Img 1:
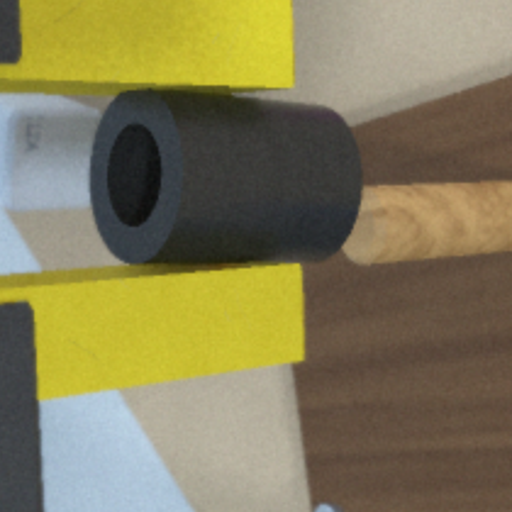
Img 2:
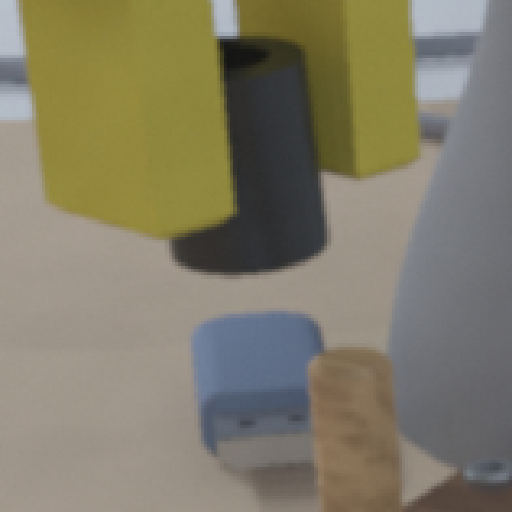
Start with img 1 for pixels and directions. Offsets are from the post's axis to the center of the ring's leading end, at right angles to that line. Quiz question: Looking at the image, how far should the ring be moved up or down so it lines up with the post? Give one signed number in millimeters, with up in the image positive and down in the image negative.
-4.4 mm
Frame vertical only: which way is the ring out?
Toward the top
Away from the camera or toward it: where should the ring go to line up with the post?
Away from it
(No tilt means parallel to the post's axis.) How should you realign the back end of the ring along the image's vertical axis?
Tilt it down
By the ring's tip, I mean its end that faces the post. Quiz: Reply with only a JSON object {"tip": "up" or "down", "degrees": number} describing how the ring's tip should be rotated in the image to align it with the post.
{"tip": "up", "degrees": 4}
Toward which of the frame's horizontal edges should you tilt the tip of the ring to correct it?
Toward the top edge
